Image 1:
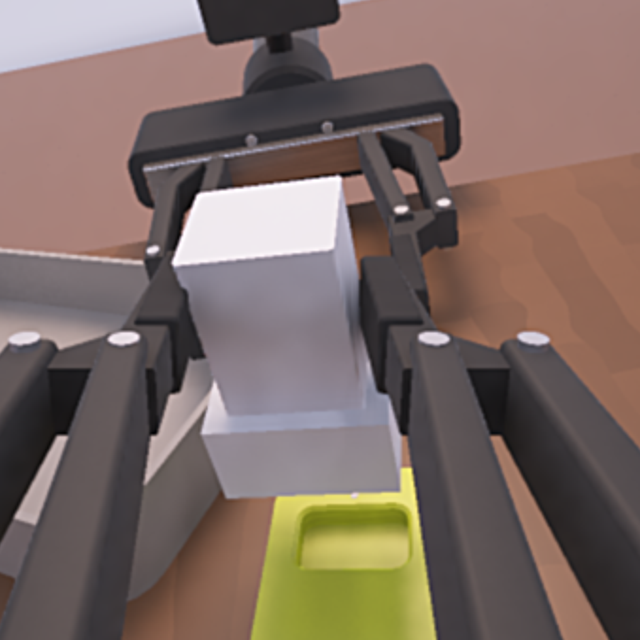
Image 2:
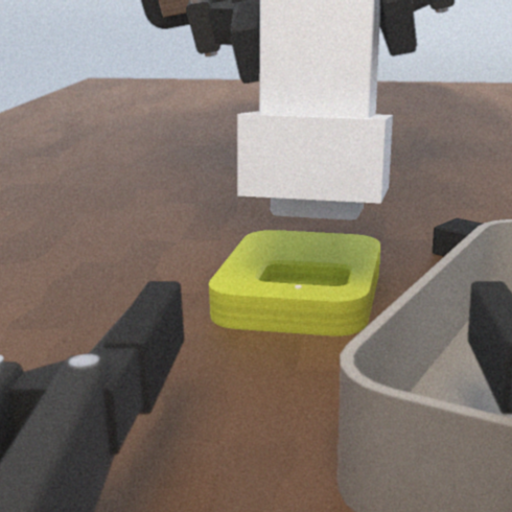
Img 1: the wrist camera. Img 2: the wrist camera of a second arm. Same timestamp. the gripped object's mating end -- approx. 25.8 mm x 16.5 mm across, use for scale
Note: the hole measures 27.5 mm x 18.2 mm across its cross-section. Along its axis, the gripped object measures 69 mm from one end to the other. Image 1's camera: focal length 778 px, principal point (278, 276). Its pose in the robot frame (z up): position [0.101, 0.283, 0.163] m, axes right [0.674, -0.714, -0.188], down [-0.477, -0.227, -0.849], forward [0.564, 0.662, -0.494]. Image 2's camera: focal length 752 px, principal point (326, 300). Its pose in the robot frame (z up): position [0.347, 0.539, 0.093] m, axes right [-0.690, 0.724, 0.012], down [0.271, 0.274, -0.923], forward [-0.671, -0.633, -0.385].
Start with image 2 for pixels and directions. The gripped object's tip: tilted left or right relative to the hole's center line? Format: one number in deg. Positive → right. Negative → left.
-1
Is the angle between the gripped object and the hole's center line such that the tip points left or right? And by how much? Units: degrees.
Left, 1 degree
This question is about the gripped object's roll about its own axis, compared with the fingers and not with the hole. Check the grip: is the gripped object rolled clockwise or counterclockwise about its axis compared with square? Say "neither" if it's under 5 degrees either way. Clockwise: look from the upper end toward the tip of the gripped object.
Clockwise
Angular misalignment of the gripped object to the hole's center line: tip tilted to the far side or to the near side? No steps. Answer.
Near side
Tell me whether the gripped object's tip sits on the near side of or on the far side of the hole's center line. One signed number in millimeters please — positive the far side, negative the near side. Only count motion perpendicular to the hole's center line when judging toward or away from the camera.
-7.0
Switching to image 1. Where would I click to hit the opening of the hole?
(352, 535)
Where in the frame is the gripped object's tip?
(322, 454)
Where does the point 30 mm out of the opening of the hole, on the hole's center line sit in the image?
(333, 444)
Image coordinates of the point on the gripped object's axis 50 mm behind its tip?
(280, 295)
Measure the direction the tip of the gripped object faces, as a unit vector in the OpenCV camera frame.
[0.21, 0.78, 0.59]
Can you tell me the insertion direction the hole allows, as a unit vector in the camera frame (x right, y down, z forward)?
[0.19, 0.85, 0.49]
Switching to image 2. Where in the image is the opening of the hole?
(305, 272)
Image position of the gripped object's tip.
(317, 213)
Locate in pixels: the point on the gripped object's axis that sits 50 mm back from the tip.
(322, 33)
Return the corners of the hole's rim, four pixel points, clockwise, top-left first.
(268, 260), (352, 265), (345, 285), (256, 280)
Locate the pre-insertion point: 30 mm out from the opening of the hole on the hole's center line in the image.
(305, 178)
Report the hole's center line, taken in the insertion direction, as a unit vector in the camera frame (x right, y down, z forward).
[-0.01, 0.92, 0.38]
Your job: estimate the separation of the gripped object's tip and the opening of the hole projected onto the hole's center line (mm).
21.2 mm
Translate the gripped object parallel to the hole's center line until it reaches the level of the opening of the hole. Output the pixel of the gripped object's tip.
(316, 280)
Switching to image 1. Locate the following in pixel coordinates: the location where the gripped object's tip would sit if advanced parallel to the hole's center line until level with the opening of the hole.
(335, 515)
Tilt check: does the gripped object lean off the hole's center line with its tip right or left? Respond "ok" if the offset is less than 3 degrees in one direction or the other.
ok
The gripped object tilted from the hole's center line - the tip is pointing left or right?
Right
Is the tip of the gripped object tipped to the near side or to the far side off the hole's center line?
Far side
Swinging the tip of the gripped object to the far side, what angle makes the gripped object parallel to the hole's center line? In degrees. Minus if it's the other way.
-6
